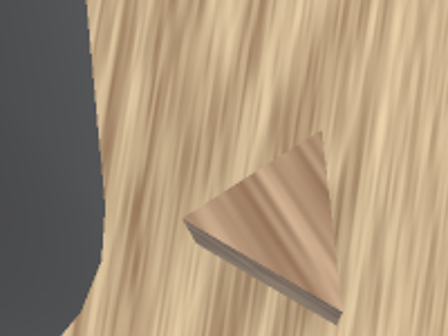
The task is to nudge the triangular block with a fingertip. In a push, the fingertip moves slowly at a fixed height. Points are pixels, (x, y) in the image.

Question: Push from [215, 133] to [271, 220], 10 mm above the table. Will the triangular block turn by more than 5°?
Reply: No

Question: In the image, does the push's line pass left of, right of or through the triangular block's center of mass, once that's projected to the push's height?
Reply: Through it

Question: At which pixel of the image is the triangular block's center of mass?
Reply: [282, 232]
